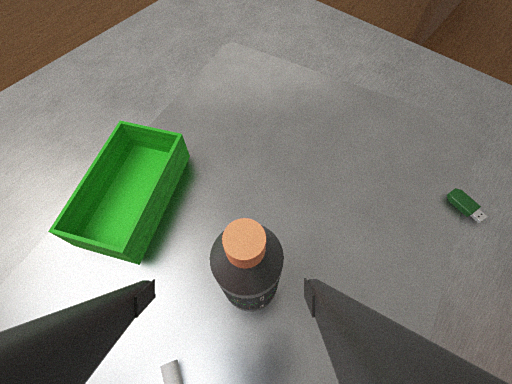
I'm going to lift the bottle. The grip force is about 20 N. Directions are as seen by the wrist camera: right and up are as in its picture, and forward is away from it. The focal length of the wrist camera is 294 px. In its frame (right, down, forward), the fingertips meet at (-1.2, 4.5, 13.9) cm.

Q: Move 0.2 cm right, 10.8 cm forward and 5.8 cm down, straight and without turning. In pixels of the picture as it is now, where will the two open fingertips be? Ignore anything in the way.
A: (201, 315) and (284, 314)

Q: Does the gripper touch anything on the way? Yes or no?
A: No
